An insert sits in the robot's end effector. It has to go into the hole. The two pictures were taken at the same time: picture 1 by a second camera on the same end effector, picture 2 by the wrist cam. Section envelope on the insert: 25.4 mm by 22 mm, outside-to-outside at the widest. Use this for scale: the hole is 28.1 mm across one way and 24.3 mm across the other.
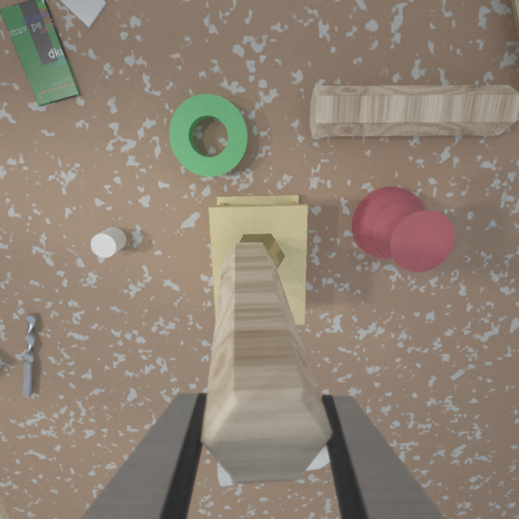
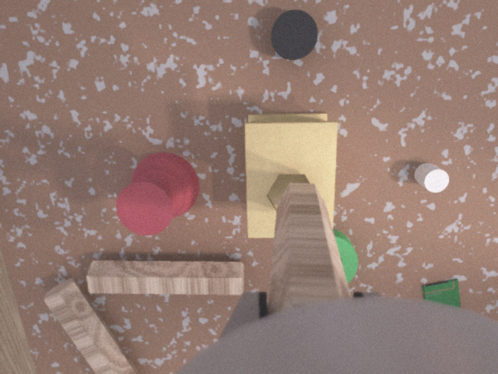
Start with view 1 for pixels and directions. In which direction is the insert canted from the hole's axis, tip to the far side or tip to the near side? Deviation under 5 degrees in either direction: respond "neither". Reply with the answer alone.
neither
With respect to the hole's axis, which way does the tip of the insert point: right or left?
left
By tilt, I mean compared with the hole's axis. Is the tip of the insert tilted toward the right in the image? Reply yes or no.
no
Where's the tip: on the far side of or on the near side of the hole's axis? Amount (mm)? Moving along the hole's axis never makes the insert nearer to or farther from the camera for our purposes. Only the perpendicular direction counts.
0.0 mm
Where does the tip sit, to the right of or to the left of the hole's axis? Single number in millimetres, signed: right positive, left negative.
-4.5
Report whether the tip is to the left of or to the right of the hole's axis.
left
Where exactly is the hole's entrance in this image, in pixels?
[258, 256]
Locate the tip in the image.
[248, 263]
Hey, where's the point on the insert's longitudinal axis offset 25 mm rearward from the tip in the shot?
[250, 283]
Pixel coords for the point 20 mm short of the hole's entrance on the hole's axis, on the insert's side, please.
[258, 269]
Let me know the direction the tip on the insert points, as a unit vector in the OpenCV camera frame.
[-0.06, -0.30, 0.95]
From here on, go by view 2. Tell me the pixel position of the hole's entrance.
[291, 195]
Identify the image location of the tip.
[301, 202]
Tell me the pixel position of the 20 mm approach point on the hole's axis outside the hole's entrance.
[293, 207]
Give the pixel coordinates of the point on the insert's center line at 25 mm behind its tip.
[302, 220]
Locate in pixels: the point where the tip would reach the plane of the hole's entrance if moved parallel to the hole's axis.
[299, 195]
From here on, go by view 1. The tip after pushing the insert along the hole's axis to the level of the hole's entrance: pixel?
[249, 256]
